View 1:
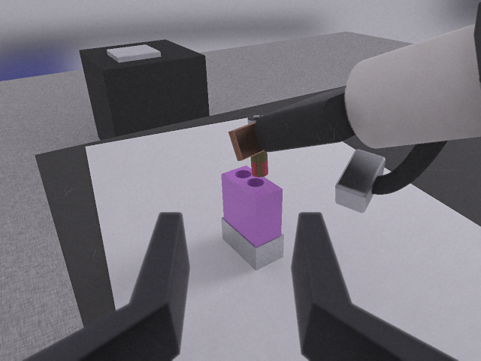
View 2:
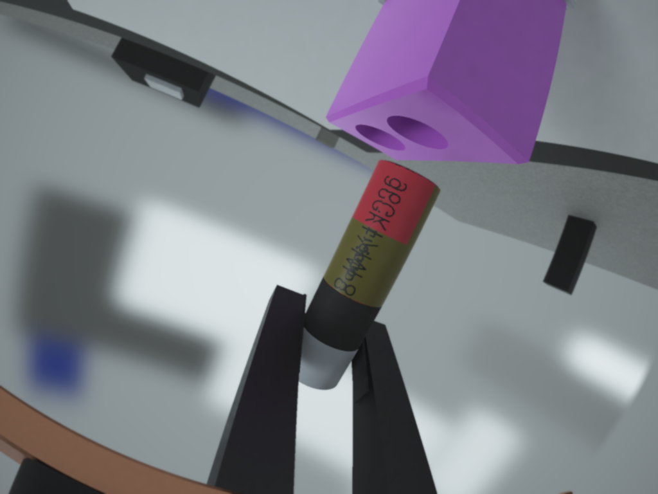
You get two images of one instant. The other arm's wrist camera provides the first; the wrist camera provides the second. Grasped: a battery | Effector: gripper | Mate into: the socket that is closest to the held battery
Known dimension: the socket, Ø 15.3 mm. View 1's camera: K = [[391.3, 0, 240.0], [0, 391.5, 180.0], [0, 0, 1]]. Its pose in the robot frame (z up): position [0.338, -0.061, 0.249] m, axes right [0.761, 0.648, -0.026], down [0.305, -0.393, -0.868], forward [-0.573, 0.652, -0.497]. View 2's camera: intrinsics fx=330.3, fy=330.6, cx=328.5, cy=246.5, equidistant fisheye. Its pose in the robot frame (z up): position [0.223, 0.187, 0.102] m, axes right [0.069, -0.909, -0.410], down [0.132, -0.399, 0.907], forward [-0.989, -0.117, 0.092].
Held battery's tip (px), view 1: (260, 173)
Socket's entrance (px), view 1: (255, 182)
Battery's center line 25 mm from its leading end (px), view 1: (258, 146)
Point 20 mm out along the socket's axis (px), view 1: (255, 162)
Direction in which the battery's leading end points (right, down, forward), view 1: [0.08, 0.89, 0.44]
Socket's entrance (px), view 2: (417, 133)
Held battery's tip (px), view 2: (410, 174)
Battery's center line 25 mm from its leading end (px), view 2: (358, 280)
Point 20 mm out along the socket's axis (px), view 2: (382, 211)
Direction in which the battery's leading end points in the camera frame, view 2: [0.42, -0.89, -0.17]
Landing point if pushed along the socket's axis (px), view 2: (429, 129)
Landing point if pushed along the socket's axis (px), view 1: (260, 184)

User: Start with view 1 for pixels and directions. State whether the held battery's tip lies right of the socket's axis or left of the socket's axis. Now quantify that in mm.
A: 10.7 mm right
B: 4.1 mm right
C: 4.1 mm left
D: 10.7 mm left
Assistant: B

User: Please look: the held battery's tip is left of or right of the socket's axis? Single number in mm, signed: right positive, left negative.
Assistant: 4.1

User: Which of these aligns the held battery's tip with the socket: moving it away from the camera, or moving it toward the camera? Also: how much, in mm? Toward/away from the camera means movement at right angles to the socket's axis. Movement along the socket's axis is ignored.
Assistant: 4.3 mm away

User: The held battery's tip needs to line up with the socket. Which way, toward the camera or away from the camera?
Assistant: Away

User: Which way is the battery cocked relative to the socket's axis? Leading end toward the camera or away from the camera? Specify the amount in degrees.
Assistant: 3 degrees toward

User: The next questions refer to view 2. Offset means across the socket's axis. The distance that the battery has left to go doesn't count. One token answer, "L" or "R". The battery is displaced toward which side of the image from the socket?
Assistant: R
